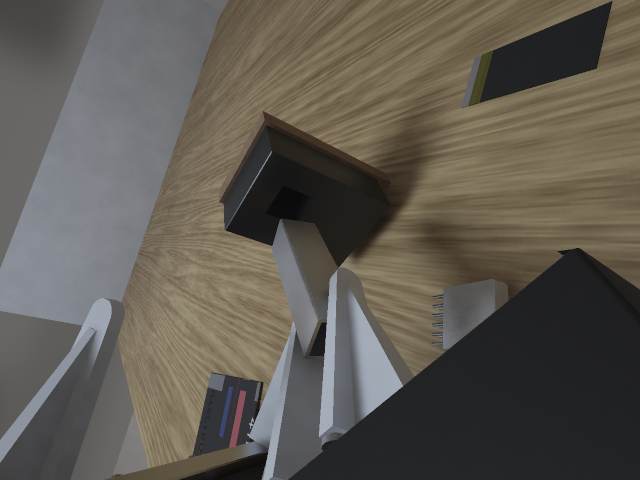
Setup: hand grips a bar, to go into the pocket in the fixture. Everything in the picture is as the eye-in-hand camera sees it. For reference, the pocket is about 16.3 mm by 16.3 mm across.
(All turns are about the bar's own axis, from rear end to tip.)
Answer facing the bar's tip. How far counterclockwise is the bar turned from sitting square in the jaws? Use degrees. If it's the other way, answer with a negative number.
-14
